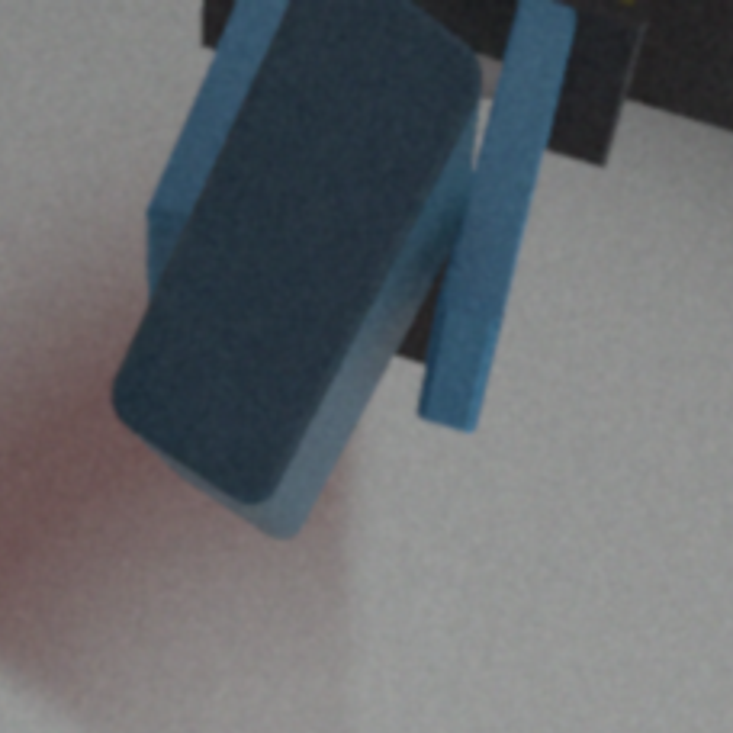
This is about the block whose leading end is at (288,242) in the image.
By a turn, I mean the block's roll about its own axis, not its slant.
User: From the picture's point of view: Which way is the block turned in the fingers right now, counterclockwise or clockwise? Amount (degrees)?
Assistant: 17 deg clockwise
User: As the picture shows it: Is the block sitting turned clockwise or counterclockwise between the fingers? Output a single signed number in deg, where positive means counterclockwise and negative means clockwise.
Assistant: -17
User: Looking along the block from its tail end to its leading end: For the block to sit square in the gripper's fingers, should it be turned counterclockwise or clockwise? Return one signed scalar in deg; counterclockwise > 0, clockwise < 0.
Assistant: -17
